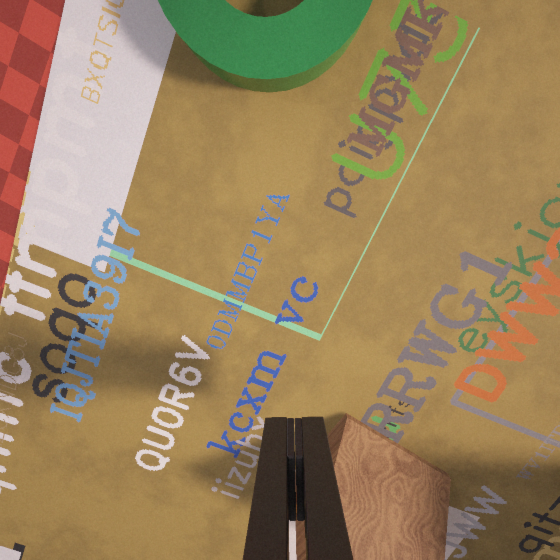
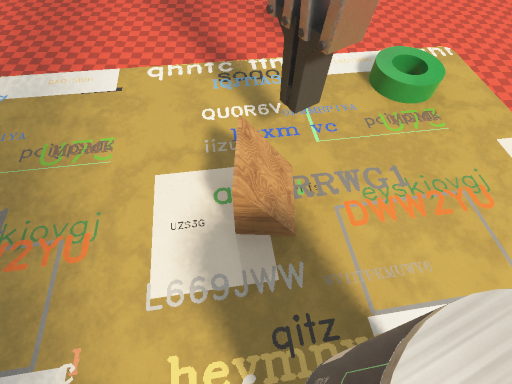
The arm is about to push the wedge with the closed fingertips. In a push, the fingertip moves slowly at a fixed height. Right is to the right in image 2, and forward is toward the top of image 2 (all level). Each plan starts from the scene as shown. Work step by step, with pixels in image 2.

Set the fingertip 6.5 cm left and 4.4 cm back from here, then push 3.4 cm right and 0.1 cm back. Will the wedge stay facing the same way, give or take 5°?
Center of mass: (258, 183)
Path: (198, 146) to (254, 148)
Looking along the push, its line passes 1.0 cm left of the center of mass.
Pushing on the left turns it clockwise.
Answer: No.

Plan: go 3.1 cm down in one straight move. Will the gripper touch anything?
Path of the gripper's tip: (299, 101) to (293, 133)
Height above the table: 4.0 cm to 0.9 cm
Nothing is in the way.
Answer: No
